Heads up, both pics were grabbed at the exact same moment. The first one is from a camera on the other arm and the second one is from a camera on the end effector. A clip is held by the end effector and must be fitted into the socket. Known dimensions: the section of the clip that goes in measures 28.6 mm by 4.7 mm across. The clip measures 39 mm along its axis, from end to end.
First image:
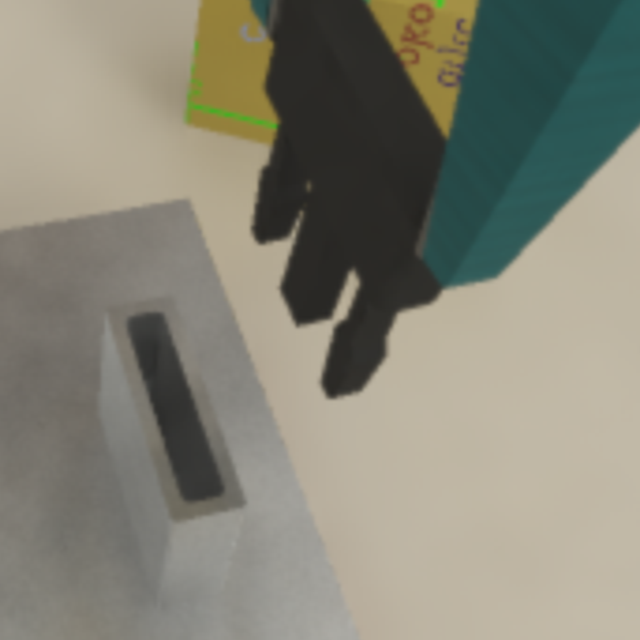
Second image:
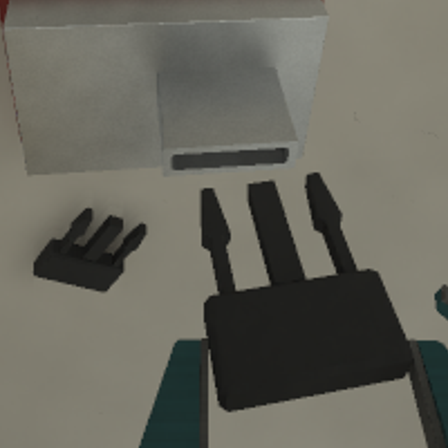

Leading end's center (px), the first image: x=304, y=306
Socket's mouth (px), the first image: x=172, y=401
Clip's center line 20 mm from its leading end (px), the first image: x=339, y=206
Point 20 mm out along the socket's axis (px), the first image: x=186, y=315
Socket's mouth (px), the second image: x=230, y=159
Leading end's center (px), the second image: x=260, y=187
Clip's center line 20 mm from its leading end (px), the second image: x=286, y=275
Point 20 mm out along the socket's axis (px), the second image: x=244, y=229
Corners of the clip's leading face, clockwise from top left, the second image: x=200, y=189, x=319, y=171, x=317, y=186, x=200, y=203
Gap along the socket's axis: 20.4 mm
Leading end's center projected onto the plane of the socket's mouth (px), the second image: x=243, y=117
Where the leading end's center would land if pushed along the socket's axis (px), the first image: x=279, y=394
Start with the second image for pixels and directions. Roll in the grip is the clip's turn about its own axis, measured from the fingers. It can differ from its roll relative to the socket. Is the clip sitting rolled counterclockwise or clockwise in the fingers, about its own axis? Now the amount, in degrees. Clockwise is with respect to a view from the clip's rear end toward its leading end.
0°
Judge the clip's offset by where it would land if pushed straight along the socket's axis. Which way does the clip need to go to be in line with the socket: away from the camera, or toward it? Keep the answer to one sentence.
It needs to go away from the camera.
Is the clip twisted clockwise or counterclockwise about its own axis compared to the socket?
Counterclockwise
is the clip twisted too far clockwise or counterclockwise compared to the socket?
counterclockwise
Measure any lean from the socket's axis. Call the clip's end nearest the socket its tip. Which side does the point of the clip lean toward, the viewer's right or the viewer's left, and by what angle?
The viewer's left, 3°
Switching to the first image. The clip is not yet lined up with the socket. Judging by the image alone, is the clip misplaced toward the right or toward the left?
Toward the right
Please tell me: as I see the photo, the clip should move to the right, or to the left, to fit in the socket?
To the left
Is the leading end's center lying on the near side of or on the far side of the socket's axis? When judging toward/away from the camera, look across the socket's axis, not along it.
Far side
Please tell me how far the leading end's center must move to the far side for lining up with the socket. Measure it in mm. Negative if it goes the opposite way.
-5.0
